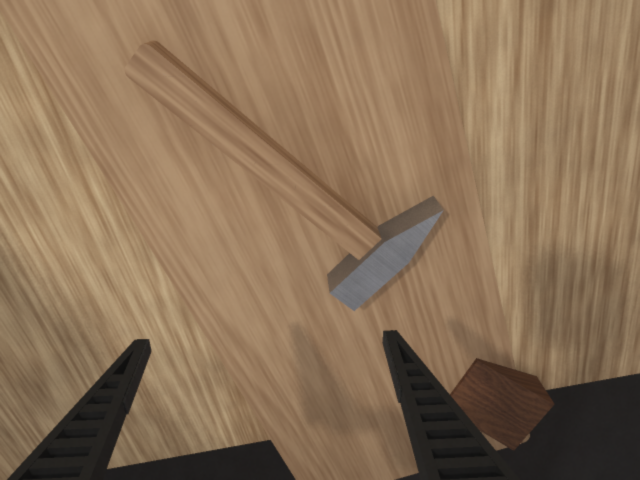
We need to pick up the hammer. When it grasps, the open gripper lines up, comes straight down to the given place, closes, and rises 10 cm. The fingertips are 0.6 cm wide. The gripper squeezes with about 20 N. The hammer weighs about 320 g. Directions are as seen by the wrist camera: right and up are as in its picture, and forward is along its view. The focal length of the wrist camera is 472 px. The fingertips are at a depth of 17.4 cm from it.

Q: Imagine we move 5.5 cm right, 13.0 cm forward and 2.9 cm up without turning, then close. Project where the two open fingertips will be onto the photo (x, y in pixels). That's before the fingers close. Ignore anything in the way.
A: [309, 254] and [440, 251]

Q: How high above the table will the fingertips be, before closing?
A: 1.6 cm

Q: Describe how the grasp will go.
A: It's held firmly, and lifts cleanly.
